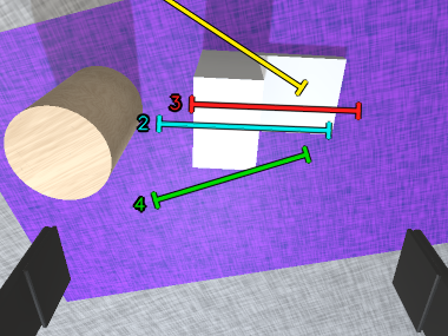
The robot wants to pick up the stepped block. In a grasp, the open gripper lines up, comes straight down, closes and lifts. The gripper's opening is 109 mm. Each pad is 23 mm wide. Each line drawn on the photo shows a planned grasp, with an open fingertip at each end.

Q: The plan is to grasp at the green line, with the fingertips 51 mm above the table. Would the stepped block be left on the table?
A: Yes
